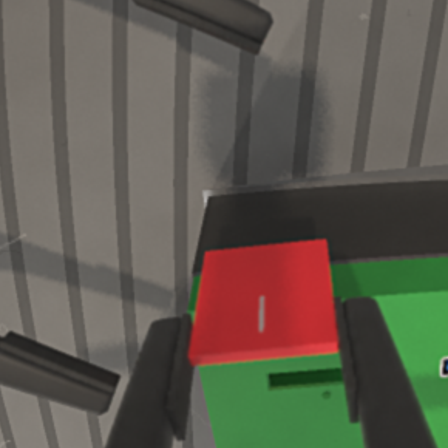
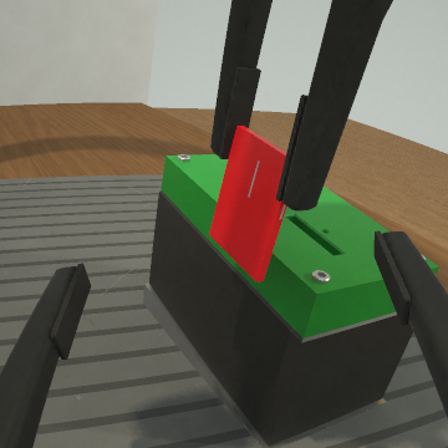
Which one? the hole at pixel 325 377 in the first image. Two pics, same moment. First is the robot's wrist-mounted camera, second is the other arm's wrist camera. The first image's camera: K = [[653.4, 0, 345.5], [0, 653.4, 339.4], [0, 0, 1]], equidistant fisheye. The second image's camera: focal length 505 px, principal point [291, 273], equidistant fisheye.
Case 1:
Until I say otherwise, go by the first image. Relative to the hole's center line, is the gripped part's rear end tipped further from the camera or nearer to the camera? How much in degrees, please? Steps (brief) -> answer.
If it were straight, the gripped part would be seen about 28° from end-on
It's seen about 32° from end-on
Its rear end leans 32 - 28 = 4° further from the camera, so its leading end points nearer to the camera
Answer: 4° further
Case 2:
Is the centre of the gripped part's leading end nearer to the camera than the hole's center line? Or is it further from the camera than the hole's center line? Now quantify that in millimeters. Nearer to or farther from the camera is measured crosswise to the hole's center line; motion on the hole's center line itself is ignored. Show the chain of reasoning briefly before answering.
The first image: leading end at [266, 249], hole at [325, 377]
The second image: leading end at [234, 257], hole at [312, 233]
Let g be the gap along the axis, d the offset away from the first image's camera, and s the offset to the right in the first image
s ≈ -10.8 mm
In the first image it looks -26.4 mm out along the axis: 0.64 g + 0.77 d + 0.04 s = -26.4
In the second image it looks -11.6 mm out along the axis: 0.91 g + 0.29 d + 0.3 s = -11.6
Solving: g = 2.1 mm, d = -35.5 mm
Answer: 35.5 mm nearer
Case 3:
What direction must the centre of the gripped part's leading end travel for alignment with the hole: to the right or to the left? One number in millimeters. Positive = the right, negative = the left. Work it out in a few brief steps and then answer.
Leading end at [266, 249], hole at [325, 377]
Gap along the axis ≈ 2.1 mm
Pushed straight in, it lands at [266, 244]
Its miss has a component of 50.2 px to the left
Scale that way ≈ 4.64 px/mm
Offset = 50.2 / 4.64 = 10.8 mm
Answer: 10.8
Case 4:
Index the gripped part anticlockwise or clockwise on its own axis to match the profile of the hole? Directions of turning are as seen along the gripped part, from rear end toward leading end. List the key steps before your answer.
Across its leading end, its midline runs from [206, 255] to [326, 243]
Matched to the hole, that would run from [206, 254] to [326, 245]
So it's rolled about 2° anticlockwise
Answer: Clockwise
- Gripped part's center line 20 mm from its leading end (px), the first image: [264, 309]
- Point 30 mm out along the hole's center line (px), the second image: [337, 144]
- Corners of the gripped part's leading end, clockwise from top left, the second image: [208, 235], [215, 234], [263, 281], [256, 282]
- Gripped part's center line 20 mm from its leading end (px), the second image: [253, 187]
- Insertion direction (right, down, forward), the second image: [-0.23, 0.84, 0.50]
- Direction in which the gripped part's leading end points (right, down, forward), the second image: [-0.28, 0.84, 0.47]
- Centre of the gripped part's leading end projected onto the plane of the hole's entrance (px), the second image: [233, 263]
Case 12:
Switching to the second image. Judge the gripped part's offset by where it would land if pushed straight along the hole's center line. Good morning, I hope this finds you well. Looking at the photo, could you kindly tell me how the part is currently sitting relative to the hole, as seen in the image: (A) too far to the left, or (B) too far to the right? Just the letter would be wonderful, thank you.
A
